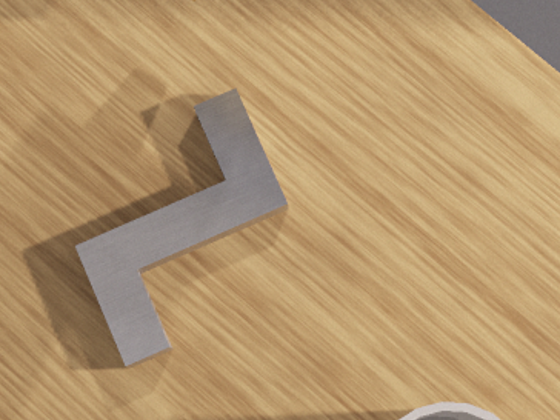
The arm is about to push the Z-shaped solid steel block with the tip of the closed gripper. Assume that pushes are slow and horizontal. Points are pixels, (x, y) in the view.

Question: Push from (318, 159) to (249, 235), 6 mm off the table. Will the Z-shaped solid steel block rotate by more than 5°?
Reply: Yes.
